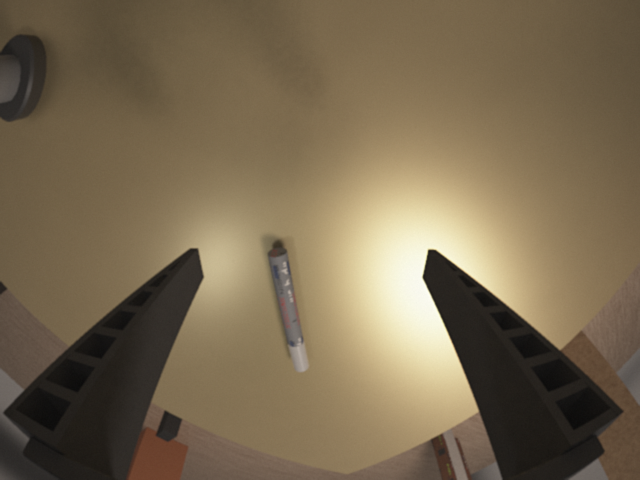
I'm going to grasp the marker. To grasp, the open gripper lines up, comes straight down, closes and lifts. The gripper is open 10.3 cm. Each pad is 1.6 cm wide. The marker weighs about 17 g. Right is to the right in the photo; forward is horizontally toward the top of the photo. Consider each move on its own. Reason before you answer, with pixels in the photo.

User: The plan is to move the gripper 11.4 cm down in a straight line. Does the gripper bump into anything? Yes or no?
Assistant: Path of the gripper's tip: (312, 264) to (313, 190)
Height above the table: 9.9 cm to -1.6 cm
After 9.9 cm, a finger hits the table at (385, 187).
Answer: Yes

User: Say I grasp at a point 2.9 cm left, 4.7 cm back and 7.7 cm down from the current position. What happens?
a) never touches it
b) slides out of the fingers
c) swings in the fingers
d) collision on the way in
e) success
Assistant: Open fingertips: (211, 264) and (344, 266)
Their height above the table: 2.1 cm
Way in: clear.
Between the pads: nothing. They close 0.5 cm short of it.
Answer: a
